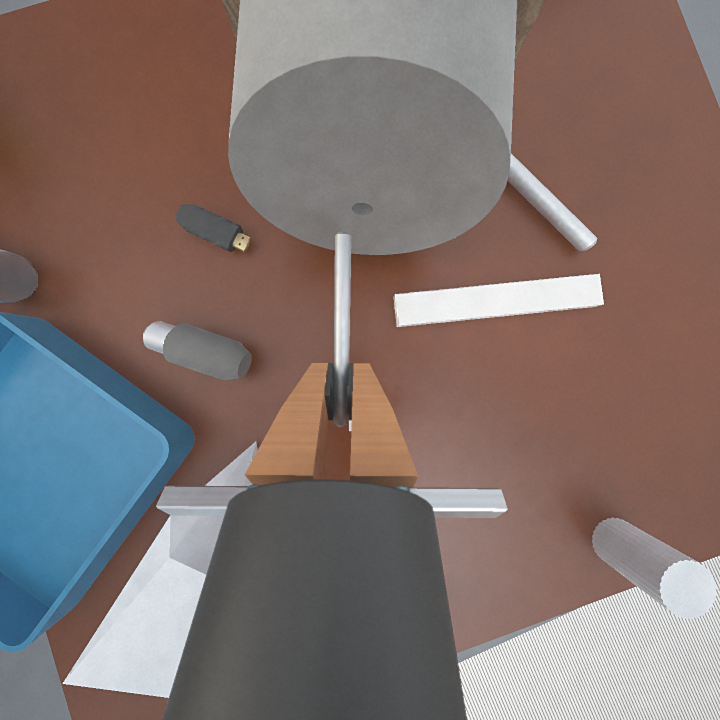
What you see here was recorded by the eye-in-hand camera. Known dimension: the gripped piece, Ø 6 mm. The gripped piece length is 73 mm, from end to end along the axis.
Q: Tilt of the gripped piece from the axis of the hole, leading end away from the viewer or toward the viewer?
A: Toward

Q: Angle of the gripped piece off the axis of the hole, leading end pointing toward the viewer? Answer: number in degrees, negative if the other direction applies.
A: 10

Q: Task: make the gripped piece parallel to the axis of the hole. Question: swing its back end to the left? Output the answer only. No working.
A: Yes

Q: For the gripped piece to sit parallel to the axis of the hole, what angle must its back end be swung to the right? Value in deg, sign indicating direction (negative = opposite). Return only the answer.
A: -3

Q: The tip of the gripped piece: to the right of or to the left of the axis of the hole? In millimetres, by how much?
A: 6.4 mm left

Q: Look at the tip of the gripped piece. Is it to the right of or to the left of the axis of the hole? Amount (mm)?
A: 6.4 mm left

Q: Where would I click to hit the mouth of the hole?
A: (362, 209)

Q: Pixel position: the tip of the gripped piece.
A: (343, 233)

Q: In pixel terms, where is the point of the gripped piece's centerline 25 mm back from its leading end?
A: (342, 303)

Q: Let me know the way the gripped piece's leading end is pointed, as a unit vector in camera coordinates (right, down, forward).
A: [0.02, -0.99, -0.14]

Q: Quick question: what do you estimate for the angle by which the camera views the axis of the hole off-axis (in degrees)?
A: 59

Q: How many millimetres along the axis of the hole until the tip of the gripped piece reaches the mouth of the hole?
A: 9.4 mm

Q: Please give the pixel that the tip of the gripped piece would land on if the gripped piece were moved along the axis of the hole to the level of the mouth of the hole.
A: (344, 208)
